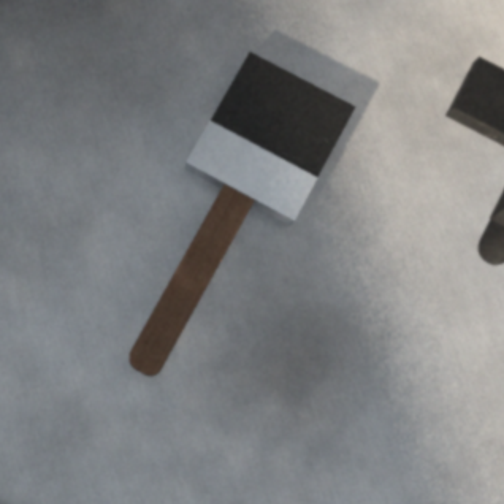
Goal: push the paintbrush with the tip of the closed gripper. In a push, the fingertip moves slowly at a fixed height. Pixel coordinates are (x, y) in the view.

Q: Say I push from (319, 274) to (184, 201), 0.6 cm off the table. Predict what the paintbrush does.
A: It slides, and turns clockwise by about 30° (seen from above).

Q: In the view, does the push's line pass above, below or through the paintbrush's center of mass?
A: Below it

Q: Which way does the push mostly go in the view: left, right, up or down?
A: left
